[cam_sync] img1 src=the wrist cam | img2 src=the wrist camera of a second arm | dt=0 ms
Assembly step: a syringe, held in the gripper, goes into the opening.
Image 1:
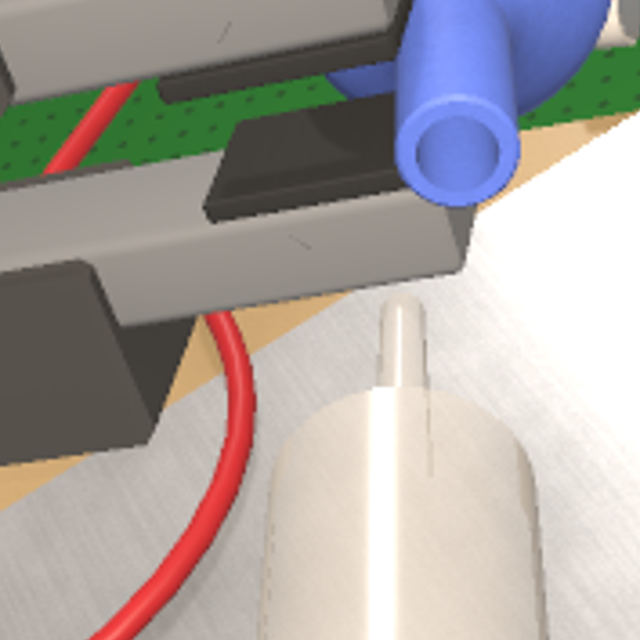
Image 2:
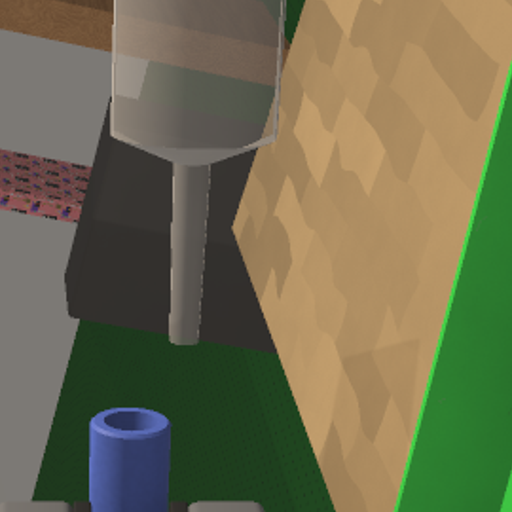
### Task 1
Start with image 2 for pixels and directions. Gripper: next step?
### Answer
Shift the syringe 6.1 mm left and 5.6 mm to the far side. Then slide it straight in.
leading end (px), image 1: (402, 311)
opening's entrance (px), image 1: (457, 154)
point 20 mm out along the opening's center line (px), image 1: (463, 284)
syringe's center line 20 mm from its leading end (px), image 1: (402, 462)
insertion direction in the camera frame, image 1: [0.00, -0.64, 0.77]
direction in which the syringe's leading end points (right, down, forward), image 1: [0.00, -0.64, 0.77]
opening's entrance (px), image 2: (130, 420)
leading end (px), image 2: (183, 340)
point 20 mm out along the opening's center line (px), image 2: (135, 266)
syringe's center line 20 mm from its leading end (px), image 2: (191, 172)
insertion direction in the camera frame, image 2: [-0.01, 0.95, 0.33]
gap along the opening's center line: 12.6 mm
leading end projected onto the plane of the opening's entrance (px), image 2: (179, 439)
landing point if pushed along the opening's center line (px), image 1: (402, 230)

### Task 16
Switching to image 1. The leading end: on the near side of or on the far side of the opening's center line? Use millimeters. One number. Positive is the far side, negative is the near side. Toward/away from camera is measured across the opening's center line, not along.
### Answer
6.8

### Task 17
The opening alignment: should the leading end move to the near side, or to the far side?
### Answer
near side
